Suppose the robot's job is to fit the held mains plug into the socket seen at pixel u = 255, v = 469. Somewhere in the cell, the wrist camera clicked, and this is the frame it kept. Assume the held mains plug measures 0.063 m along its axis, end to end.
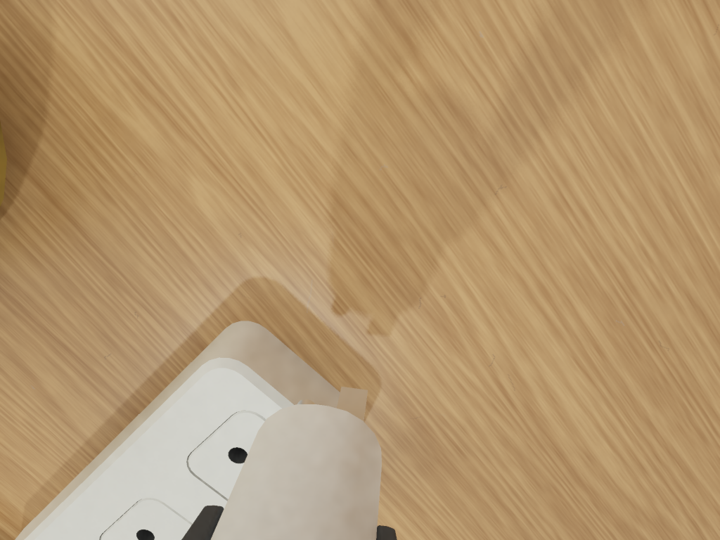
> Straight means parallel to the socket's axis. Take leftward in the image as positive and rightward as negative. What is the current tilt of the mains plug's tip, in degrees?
-2.2°
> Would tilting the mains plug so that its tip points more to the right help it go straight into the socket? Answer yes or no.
no
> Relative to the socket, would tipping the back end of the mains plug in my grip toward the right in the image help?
Yes
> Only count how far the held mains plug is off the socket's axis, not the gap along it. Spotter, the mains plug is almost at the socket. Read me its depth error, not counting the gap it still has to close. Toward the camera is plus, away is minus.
+24.7 mm
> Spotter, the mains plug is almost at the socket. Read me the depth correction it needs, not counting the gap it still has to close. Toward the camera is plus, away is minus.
-24.7 mm
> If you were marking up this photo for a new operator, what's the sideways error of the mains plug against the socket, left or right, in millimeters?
Right, 14.4 mm
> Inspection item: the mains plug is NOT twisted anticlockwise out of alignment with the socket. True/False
False
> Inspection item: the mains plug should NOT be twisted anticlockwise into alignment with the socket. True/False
True
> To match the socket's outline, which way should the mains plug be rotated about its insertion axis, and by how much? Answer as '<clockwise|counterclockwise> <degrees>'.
clockwise 38.8
